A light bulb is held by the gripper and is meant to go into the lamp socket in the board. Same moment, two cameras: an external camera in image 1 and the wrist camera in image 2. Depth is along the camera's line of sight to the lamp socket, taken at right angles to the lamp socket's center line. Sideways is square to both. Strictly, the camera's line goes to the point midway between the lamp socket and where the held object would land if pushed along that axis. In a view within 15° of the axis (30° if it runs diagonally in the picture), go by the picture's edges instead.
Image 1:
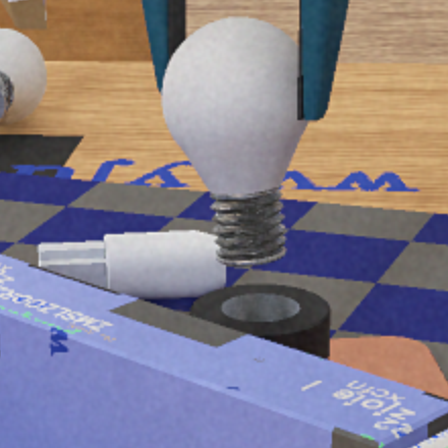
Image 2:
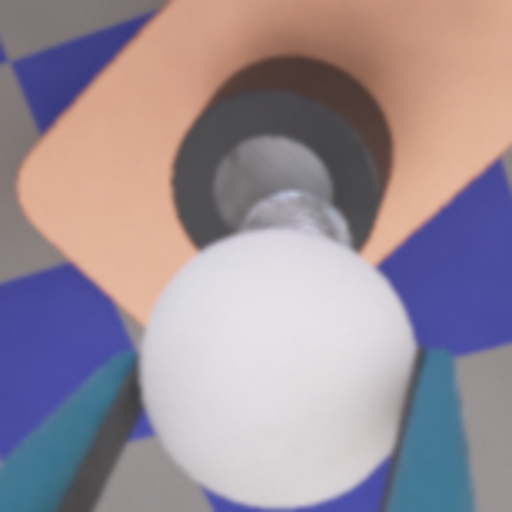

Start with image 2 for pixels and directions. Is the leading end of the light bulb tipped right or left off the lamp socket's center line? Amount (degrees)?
Left, 6°
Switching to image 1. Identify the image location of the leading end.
(251, 257)
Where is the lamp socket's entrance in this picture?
(260, 307)
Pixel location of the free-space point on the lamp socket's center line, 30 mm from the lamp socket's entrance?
(262, 155)
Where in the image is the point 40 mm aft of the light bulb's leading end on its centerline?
(233, 46)
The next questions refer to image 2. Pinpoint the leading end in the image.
(295, 242)
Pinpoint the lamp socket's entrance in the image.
(273, 194)
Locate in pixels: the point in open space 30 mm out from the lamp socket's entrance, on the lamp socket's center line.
(220, 301)
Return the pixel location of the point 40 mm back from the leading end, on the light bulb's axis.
(272, 413)
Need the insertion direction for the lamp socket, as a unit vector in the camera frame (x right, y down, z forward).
[0.00, -0.44, 0.90]
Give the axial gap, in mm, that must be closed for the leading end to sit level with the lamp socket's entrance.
8.6 mm
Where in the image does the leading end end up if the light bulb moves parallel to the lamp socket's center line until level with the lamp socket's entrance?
(307, 214)
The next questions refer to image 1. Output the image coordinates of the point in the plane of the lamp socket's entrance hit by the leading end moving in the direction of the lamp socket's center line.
(251, 298)
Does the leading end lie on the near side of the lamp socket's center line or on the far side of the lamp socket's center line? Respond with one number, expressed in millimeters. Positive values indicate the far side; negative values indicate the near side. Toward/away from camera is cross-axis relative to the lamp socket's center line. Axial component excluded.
4.7
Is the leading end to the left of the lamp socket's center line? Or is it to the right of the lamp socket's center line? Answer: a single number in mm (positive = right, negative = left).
-1.8
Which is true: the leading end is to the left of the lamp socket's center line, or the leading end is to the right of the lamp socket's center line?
Left
